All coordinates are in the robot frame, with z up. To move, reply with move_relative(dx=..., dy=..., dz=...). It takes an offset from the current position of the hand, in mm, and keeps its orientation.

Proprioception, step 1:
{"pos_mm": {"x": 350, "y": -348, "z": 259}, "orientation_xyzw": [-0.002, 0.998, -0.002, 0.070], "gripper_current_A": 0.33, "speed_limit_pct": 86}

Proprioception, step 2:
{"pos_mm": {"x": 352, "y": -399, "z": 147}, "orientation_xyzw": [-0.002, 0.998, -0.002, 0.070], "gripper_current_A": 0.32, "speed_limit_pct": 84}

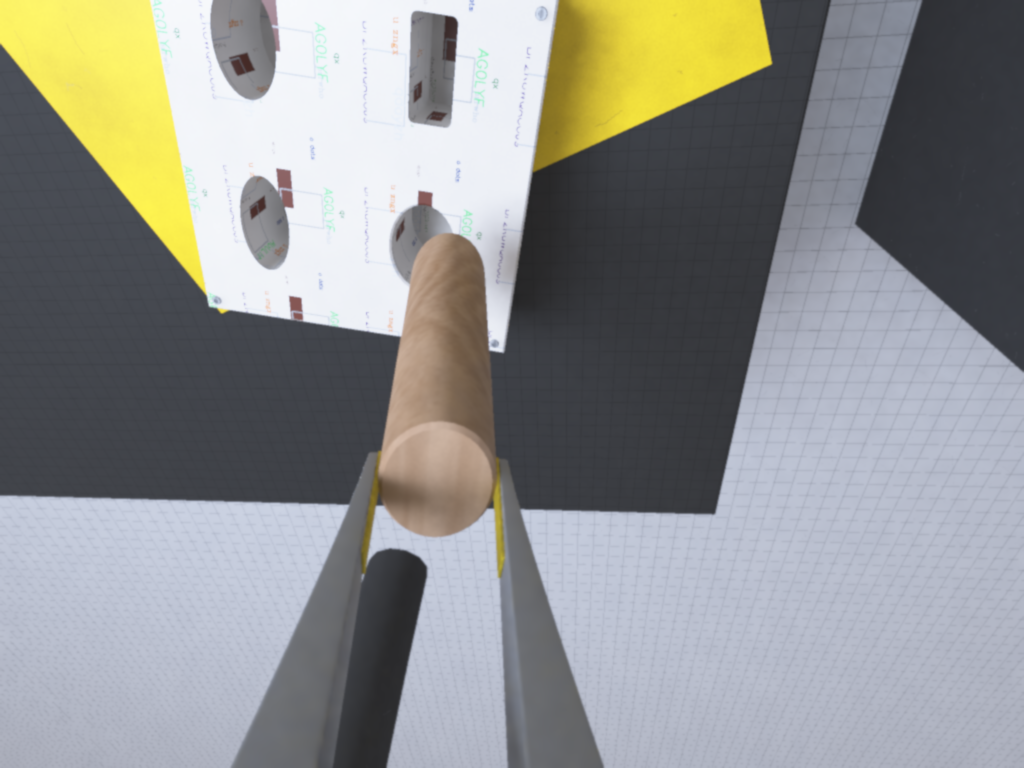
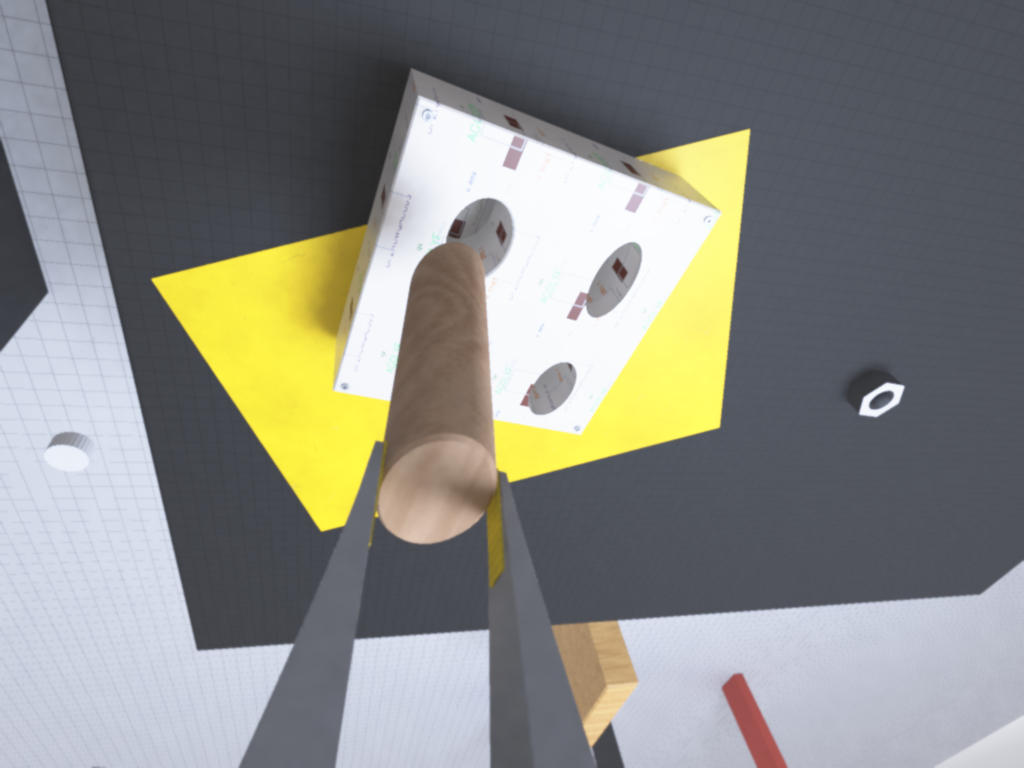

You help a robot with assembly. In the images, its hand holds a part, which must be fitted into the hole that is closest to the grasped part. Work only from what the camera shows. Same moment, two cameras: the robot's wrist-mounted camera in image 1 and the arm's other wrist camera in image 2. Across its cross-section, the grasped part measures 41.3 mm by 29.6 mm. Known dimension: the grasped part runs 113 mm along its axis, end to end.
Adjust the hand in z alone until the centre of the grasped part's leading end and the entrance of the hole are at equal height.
move_relative(dx=0, dy=0, dz=-39)
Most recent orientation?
[-0.002, 0.998, -0.002, 0.070]
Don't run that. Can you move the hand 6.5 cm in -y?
move_relative(dx=0, dy=-65, dz=0)
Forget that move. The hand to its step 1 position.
move_relative(dx=-2, dy=51, dz=112)
